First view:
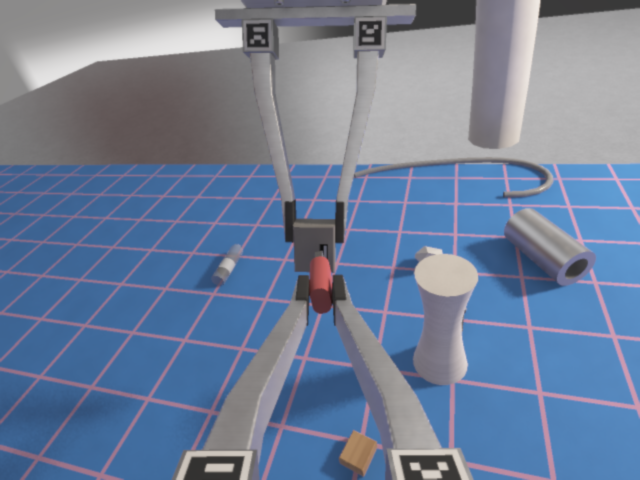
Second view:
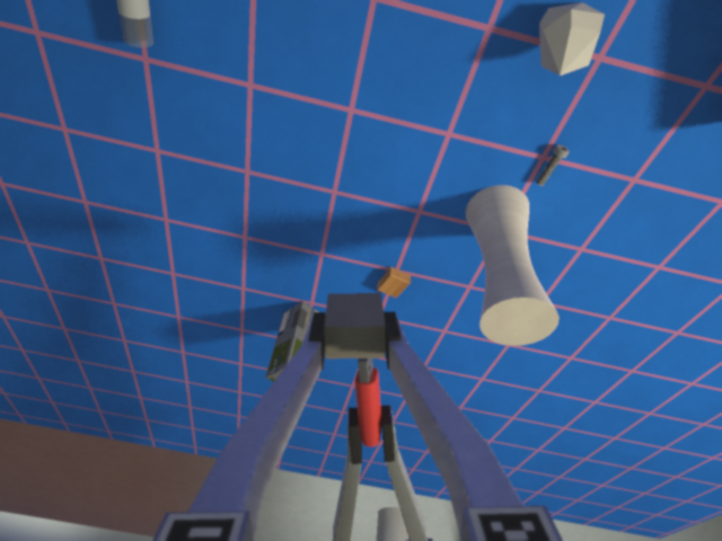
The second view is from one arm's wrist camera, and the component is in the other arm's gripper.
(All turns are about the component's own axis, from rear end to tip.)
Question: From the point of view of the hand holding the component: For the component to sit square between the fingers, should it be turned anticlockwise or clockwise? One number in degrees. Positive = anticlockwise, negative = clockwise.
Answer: -12.0

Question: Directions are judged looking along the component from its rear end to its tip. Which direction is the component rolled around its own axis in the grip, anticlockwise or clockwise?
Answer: Anticlockwise
